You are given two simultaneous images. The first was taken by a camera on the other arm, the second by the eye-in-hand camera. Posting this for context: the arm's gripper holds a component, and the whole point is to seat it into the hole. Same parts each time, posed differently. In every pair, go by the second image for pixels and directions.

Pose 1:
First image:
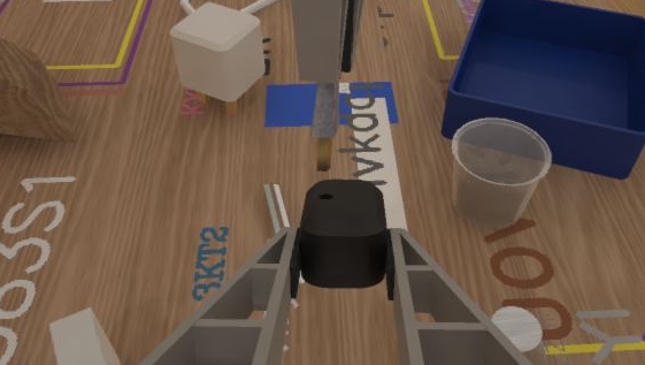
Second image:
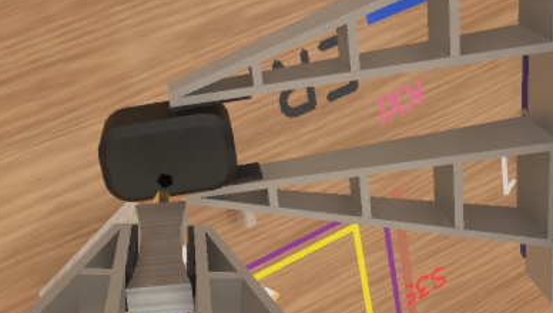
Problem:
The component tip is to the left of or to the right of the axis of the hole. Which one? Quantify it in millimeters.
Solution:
Left, 0.5 mm

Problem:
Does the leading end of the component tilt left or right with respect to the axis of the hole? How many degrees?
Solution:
Left, 0.1 degrees

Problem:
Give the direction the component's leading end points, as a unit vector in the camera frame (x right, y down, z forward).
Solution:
[0.00, -0.32, 0.95]

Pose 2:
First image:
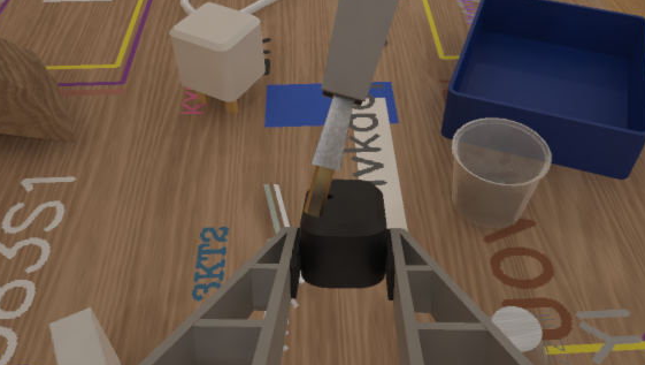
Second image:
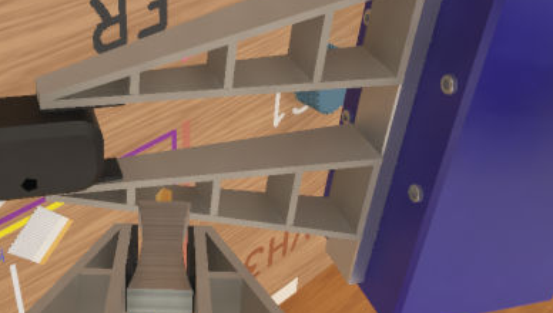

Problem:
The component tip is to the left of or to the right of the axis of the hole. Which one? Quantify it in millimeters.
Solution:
Right, 29.9 mm

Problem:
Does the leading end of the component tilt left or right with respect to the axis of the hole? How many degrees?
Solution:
Right, 12.4 degrees

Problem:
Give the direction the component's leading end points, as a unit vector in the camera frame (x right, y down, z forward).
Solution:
[0.02, -0.34, 0.94]

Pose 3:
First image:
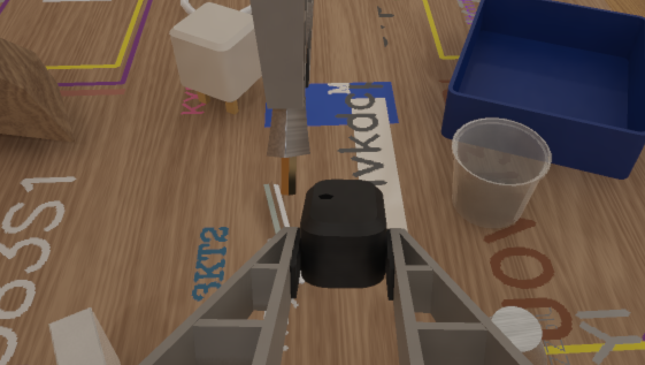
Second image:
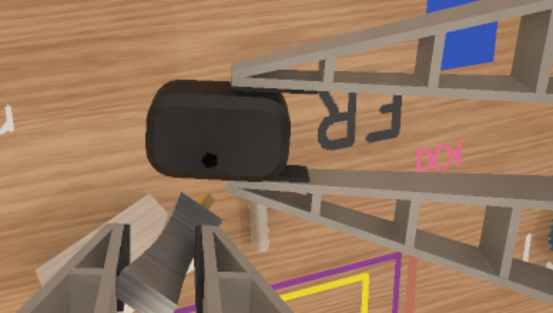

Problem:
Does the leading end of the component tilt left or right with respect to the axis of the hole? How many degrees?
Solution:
Right, 11.3 degrees

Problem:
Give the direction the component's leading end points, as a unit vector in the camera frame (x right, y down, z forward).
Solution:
[0.29, -0.30, 0.91]

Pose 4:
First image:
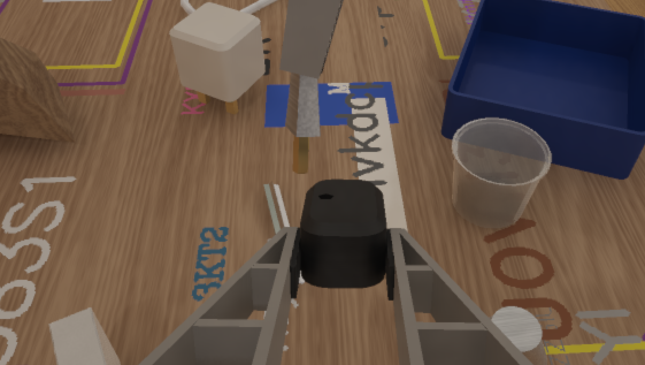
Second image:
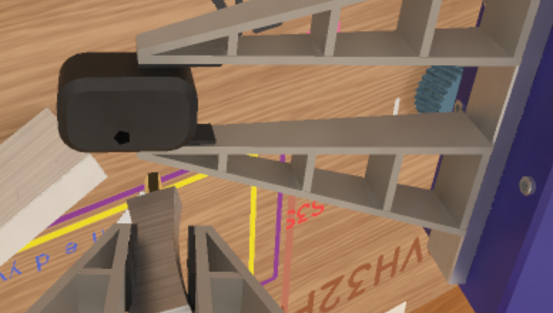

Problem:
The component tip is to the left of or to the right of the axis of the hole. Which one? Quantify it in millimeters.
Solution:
Right, 6.4 mm

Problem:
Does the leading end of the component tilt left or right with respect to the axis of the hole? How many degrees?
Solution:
Right, 1.7 degrees

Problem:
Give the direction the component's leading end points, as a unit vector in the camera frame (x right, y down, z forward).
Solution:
[-0.05, -0.51, 0.86]

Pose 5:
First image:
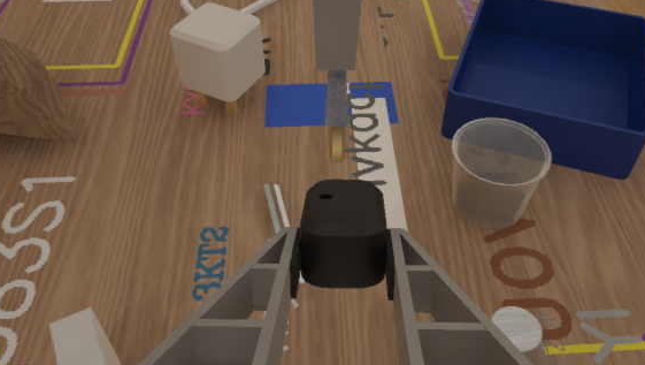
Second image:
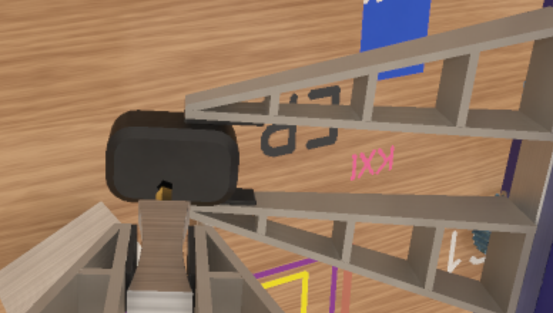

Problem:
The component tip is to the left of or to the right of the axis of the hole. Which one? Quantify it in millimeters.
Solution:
0.0 mm

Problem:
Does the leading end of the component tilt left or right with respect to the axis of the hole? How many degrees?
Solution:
0.0 degrees

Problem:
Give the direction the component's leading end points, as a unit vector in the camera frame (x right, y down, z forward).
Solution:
[0.02, -0.35, 0.93]
